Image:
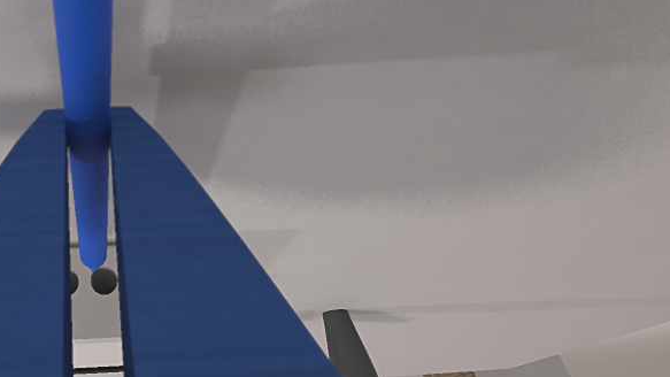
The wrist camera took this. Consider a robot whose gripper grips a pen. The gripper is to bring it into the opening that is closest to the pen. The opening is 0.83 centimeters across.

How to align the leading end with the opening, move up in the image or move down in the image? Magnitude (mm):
Down, 0.2 mm

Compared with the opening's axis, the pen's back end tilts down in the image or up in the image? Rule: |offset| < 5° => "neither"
neither
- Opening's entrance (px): (104, 280)
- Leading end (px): (94, 271)
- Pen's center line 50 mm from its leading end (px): (91, 204)
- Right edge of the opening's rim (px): (117, 280)
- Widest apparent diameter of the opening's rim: 29 px
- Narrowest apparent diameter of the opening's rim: 27 px
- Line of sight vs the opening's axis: 15°
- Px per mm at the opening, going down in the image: 3.4
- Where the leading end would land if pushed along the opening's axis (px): (94, 279)
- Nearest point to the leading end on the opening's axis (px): (104, 272)
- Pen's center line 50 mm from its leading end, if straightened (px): (91, 205)
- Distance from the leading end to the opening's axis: 3.0 mm
